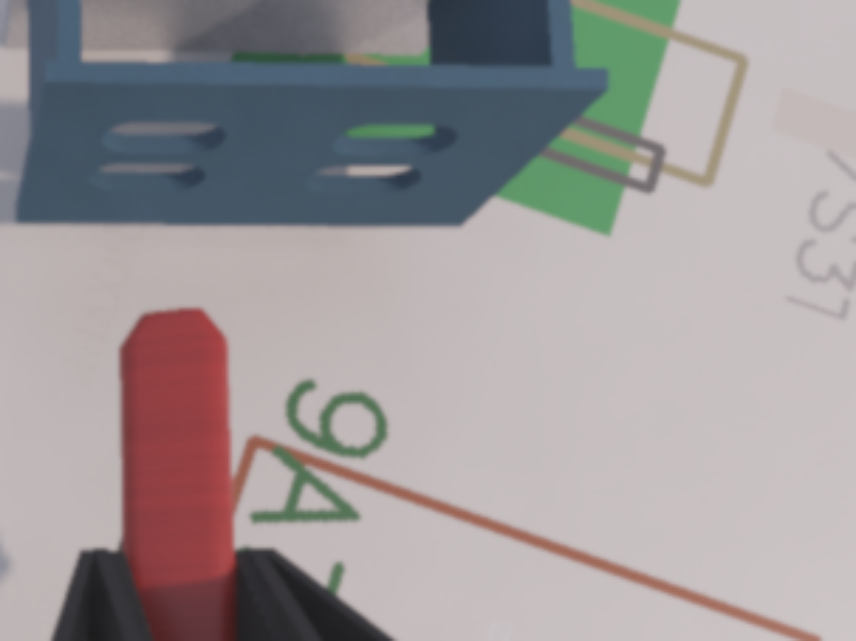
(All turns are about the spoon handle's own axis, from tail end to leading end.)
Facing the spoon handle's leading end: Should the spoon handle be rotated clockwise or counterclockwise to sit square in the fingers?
counterclockwise
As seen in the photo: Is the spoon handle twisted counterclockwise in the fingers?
yes
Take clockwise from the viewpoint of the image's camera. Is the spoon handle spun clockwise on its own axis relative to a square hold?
no
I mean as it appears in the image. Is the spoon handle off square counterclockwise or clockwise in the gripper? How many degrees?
counterclockwise, 20.6°
